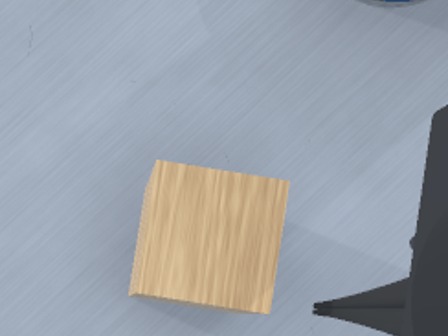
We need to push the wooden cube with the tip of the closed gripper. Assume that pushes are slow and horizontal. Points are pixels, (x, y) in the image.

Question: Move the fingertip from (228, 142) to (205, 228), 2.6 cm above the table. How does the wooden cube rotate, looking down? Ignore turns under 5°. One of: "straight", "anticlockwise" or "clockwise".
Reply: straight
